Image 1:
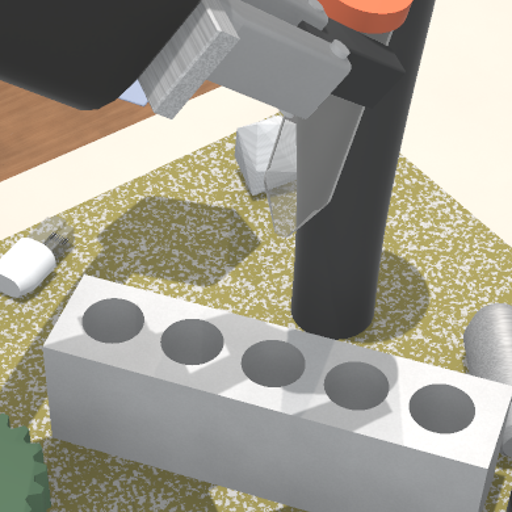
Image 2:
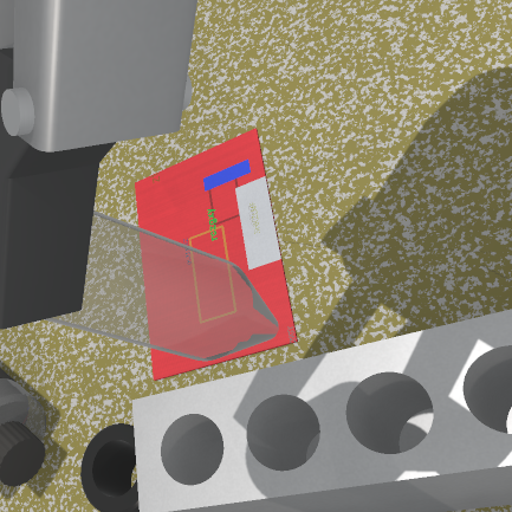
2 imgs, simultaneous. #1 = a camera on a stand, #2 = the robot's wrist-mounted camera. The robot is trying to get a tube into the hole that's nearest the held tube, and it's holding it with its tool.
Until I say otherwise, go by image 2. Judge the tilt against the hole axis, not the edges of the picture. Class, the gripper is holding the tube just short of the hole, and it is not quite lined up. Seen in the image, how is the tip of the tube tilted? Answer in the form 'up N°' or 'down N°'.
up 3°

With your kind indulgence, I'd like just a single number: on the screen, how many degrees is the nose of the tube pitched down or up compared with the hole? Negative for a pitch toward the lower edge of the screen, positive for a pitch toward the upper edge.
+3°

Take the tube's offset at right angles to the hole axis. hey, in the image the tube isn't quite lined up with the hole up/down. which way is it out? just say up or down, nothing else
up

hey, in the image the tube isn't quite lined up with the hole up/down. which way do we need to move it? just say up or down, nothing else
down

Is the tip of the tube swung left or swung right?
It's swung right.

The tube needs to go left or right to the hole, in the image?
Right
